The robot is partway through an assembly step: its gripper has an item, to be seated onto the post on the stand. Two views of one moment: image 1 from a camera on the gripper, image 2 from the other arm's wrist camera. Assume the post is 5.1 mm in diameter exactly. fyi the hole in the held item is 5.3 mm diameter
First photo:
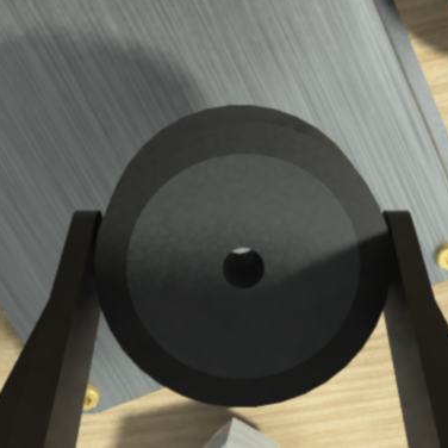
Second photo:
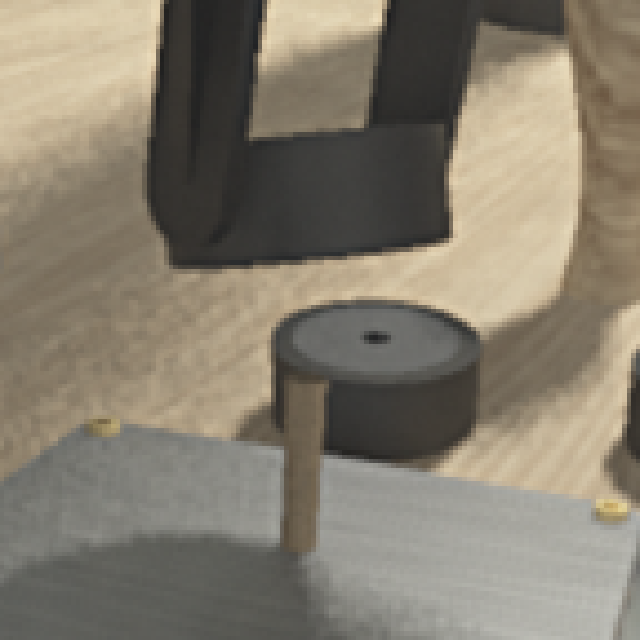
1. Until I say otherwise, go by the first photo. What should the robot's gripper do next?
Tilt the item's tail end 13° farther from the camera, pivoting on its leading end. Shift the item 2.3 mm left and 2.4 mm farther from the camera. Then slide it straight on.
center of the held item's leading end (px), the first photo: (239, 234)
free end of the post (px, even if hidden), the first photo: (225, 198)
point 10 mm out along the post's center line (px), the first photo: (224, 229)
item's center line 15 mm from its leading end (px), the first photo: (243, 267)
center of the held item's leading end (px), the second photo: (311, 254)
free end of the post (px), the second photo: (306, 378)
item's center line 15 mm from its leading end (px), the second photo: (299, 140)
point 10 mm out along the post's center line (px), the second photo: (310, 305)
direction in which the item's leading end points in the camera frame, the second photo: [0.11, 0.97, 0.22]
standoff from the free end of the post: 16.0 mm
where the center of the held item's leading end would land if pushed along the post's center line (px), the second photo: (305, 370)
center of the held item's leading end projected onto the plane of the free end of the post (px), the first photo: (240, 184)
